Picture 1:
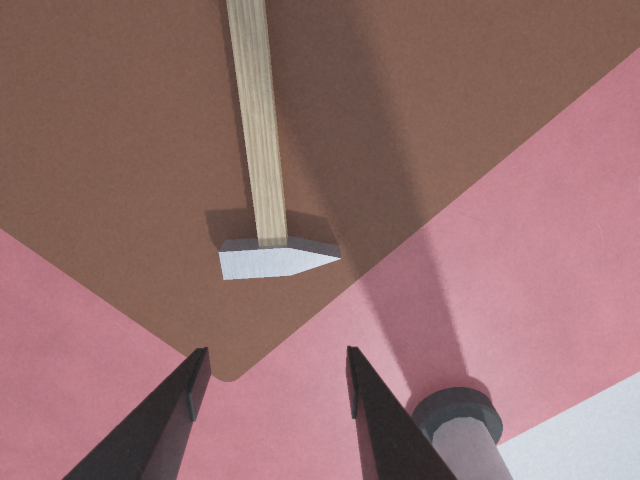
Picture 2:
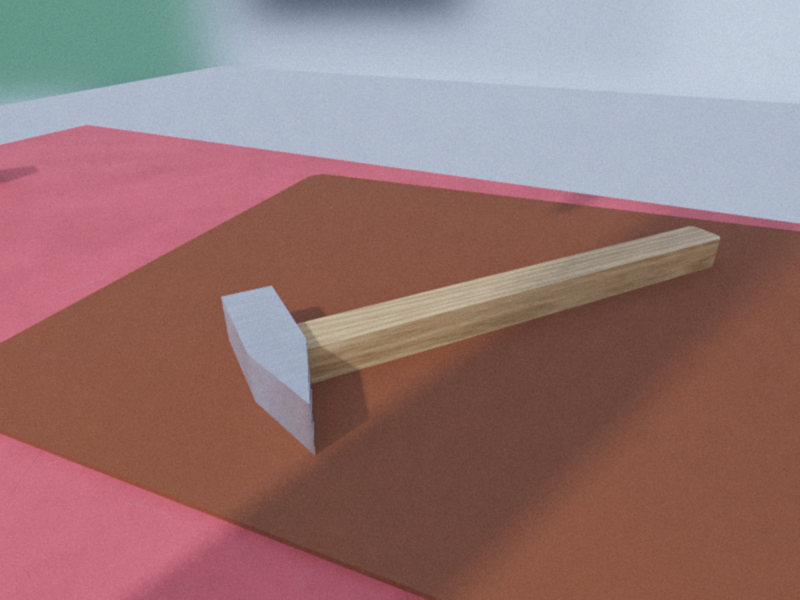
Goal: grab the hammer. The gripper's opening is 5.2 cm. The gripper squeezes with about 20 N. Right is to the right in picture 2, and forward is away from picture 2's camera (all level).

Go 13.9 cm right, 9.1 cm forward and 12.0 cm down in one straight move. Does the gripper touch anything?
No
